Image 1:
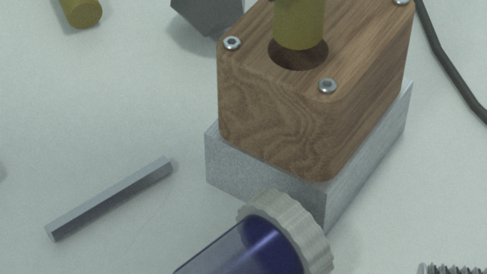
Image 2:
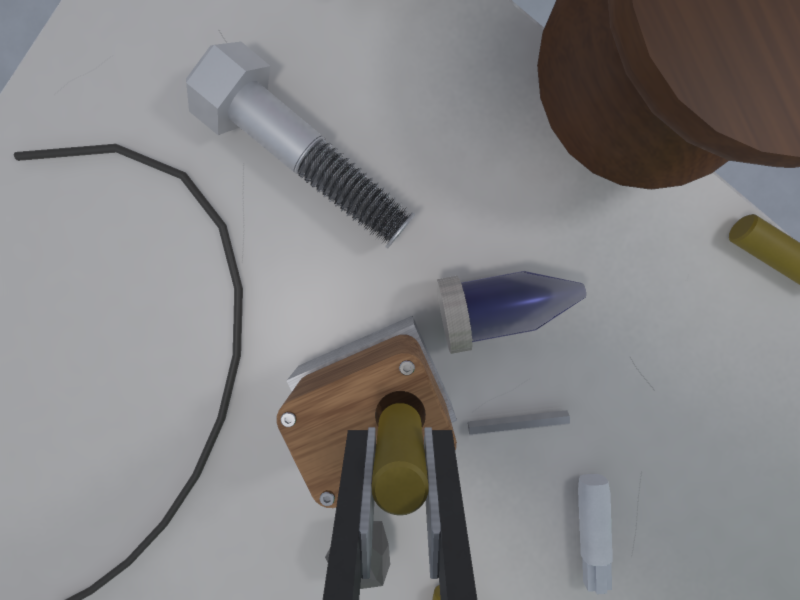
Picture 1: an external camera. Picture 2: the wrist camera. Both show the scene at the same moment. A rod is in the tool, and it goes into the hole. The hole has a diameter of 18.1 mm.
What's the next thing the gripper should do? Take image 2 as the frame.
It's lined up and straight, so push it straight in.
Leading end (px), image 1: (297, 35)
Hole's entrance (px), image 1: (298, 49)
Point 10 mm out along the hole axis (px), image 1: (299, 23)
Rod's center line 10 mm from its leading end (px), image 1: (299, 8)
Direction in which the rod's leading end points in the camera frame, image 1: [0.00, 0.67, 0.74]
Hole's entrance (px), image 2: (400, 415)
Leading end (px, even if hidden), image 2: (400, 422)
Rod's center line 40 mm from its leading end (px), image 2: (400, 477)
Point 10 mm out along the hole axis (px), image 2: (400, 425)
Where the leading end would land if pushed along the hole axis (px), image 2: (399, 417)
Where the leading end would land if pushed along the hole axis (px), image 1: (296, 48)
